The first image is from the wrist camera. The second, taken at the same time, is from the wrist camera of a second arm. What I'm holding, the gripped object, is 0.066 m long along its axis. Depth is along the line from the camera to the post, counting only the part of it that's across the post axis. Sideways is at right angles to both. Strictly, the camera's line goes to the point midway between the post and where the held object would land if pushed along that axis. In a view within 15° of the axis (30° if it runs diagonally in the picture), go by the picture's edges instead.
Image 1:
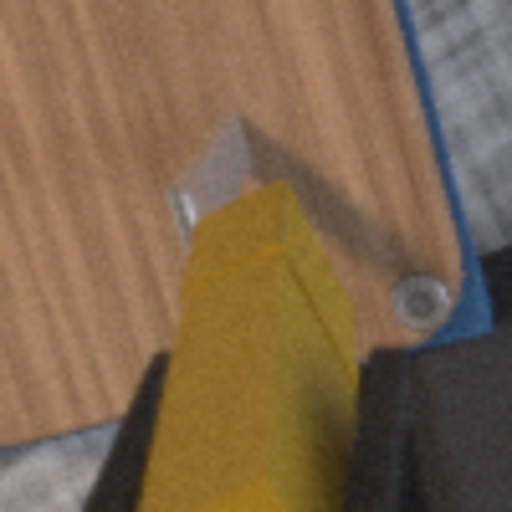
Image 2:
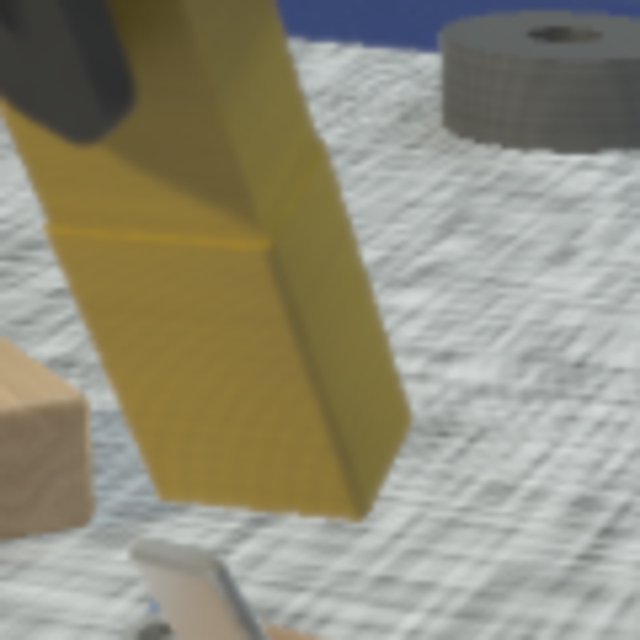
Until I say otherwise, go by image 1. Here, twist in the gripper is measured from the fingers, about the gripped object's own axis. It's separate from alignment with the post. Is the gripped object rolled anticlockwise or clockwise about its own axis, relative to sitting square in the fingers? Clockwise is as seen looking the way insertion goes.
Anticlockwise

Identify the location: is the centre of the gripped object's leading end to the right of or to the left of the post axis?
Right

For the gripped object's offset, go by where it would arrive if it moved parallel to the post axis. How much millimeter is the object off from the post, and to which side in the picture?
8.4 mm to the right

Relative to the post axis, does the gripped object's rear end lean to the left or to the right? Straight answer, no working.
Right

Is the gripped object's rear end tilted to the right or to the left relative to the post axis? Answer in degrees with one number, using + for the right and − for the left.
5

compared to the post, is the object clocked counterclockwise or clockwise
counterclockwise

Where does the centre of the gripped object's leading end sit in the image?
[274, 265]

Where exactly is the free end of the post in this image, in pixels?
[185, 224]

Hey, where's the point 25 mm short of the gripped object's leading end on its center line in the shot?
[269, 360]

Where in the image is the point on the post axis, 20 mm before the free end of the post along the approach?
[148, 286]

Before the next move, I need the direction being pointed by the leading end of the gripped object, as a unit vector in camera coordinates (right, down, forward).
[-0.10, -0.38, 0.92]

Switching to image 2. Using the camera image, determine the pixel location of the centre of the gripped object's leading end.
[287, 460]

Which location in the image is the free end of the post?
[173, 552]

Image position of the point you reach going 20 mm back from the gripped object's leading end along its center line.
[190, 197]

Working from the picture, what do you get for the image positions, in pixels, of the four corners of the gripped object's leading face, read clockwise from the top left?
[212, 398], [418, 417], [367, 526], [155, 504]

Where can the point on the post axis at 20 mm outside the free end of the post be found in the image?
[36, 316]

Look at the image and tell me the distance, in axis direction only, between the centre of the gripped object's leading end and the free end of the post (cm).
0.21

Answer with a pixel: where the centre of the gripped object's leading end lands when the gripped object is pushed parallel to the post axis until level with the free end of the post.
[299, 484]

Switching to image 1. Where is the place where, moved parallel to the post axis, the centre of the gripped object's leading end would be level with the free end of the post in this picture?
[277, 259]
